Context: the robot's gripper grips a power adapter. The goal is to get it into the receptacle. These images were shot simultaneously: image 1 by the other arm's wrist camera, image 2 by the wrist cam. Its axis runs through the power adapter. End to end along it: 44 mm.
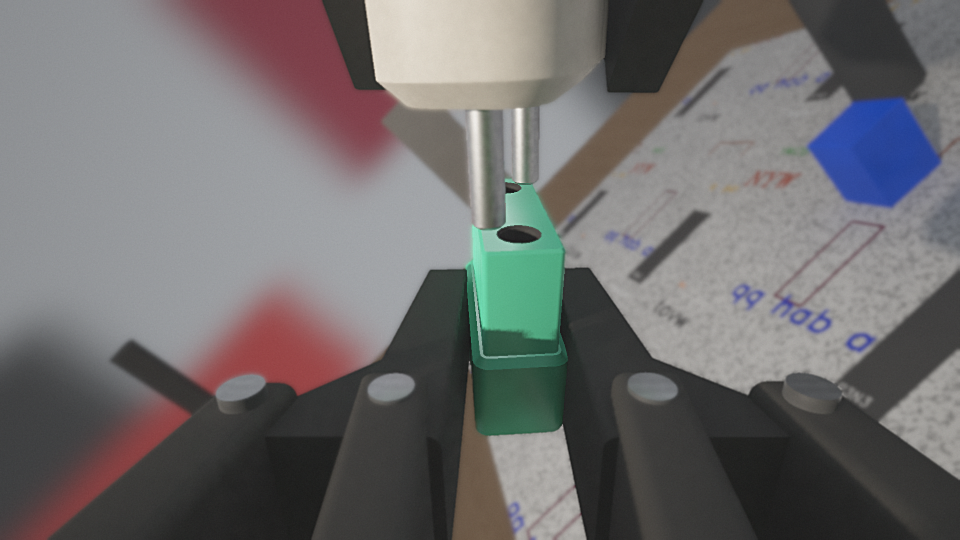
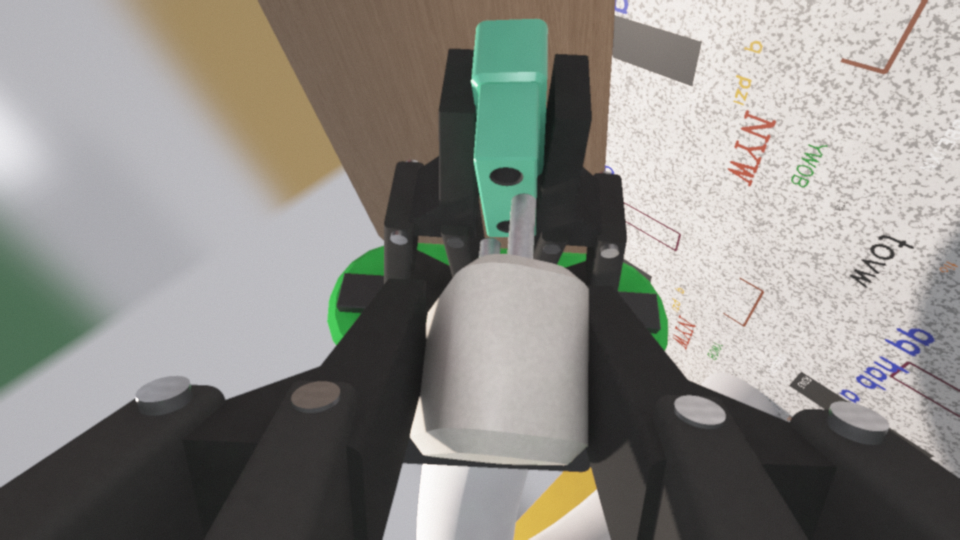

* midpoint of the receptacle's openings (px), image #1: [510, 208]
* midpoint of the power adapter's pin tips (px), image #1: [509, 201]
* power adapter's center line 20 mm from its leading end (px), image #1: [506, 46]
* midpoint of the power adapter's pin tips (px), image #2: [505, 221]
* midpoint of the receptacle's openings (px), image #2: [508, 204]
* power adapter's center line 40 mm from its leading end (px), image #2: [488, 433]
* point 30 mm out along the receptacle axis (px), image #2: [501, 358]
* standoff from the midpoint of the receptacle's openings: 2.2 mm
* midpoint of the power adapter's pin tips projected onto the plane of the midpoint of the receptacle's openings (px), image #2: [506, 211]
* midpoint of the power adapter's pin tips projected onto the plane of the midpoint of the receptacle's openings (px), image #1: [509, 215]
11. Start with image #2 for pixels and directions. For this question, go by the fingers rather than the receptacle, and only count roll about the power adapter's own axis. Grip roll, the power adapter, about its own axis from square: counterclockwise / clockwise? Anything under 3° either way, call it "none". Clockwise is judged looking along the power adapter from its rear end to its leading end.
clockwise
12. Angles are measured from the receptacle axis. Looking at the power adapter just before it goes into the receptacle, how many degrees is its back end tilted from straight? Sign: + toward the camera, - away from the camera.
+2°
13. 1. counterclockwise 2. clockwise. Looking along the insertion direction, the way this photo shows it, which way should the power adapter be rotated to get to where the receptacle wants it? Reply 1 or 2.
1
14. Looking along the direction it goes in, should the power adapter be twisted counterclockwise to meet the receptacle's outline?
Yes.
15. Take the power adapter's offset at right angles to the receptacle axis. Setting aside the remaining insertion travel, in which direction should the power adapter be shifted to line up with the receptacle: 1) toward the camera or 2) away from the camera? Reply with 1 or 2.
1
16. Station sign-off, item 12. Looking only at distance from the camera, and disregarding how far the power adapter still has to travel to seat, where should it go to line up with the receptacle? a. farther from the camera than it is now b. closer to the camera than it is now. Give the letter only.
b
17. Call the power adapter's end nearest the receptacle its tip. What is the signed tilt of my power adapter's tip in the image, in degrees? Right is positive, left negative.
2°
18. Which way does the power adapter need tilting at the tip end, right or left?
Left
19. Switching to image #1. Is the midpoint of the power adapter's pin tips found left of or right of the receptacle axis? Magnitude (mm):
left, 0.2 mm
